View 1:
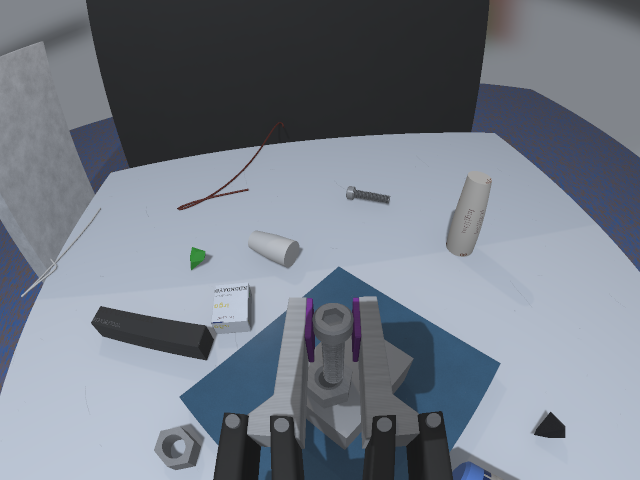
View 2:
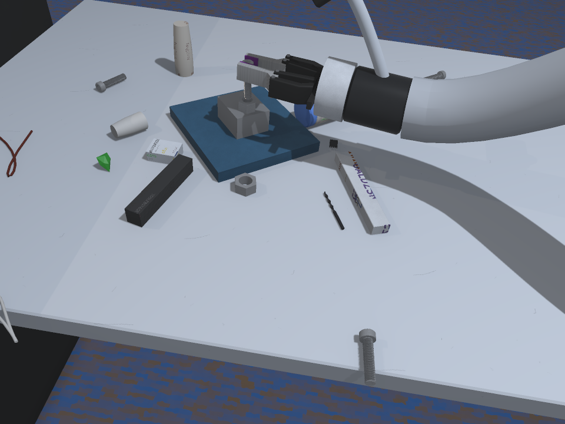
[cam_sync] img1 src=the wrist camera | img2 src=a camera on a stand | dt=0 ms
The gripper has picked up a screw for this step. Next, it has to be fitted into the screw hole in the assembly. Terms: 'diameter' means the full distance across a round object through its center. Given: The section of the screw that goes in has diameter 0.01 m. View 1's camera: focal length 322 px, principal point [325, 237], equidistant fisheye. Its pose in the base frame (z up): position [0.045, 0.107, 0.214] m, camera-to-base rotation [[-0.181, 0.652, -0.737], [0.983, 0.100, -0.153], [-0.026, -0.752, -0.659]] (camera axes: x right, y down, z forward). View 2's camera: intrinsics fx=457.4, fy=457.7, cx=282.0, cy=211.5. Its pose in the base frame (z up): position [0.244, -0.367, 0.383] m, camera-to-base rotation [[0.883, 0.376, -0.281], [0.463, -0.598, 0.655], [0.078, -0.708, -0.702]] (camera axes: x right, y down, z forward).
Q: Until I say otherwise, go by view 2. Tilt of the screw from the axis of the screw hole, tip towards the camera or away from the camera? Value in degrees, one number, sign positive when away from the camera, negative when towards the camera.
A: -1

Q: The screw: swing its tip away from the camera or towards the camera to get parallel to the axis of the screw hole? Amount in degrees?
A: 1° away

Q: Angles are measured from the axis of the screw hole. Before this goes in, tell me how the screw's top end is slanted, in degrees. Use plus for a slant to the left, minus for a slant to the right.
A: +2°

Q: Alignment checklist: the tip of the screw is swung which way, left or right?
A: right

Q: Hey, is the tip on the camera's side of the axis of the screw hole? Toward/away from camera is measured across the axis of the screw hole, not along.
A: No

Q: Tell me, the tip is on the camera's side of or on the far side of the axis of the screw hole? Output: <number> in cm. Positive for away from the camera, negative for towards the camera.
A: 0.23

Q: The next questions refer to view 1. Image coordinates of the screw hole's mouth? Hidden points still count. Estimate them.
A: [328, 376]

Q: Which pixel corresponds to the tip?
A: [333, 375]

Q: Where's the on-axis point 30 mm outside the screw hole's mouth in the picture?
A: [327, 348]

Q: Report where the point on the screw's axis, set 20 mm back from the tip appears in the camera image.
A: [333, 355]

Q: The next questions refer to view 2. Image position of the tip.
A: [247, 97]

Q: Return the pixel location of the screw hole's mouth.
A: [247, 99]

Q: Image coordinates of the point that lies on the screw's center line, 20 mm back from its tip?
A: [247, 83]

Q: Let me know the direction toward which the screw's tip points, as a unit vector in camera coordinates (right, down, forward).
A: [-0.04, 0.72, 0.69]

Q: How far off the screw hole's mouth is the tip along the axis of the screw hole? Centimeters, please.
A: 0.17 cm

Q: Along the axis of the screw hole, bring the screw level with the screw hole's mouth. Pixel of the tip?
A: [247, 98]

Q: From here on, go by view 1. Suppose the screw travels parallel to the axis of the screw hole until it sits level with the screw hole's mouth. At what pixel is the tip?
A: [333, 376]

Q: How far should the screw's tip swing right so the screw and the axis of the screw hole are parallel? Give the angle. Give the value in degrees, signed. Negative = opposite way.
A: 0

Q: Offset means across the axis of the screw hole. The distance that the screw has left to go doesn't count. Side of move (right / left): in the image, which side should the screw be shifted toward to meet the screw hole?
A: Left

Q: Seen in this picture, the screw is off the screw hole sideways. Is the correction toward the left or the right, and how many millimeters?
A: Toward the left, 2.4 mm
